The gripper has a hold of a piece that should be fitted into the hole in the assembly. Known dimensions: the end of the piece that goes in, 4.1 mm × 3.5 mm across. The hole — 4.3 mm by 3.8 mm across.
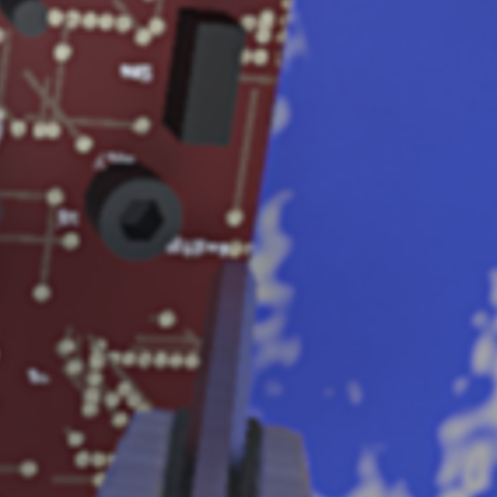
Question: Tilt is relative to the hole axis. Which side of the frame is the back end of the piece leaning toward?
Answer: Left
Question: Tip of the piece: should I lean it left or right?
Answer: Left.
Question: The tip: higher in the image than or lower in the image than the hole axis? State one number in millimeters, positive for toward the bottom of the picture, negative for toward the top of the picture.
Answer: +4
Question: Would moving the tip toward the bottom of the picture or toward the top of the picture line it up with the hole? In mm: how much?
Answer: Up, 4 mm
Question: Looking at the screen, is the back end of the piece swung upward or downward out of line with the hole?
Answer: upward
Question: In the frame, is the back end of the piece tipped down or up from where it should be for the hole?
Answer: up
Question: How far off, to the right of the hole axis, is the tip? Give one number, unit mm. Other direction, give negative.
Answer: +7
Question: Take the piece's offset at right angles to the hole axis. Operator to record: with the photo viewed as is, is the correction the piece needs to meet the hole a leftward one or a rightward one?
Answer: Leftward
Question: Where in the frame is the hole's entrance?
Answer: (141, 220)
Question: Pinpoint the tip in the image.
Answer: (234, 279)
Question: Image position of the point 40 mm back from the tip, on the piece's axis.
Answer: (213, 457)
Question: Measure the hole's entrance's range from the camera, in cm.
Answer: 18.7 cm
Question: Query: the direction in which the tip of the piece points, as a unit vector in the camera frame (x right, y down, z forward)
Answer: [0.03, -0.26, 0.97]
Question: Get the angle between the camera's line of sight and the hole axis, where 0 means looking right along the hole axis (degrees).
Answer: 24°
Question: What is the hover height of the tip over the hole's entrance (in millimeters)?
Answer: 6 mm
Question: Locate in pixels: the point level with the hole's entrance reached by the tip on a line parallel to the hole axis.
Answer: (214, 257)
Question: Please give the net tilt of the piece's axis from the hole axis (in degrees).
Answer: 20°
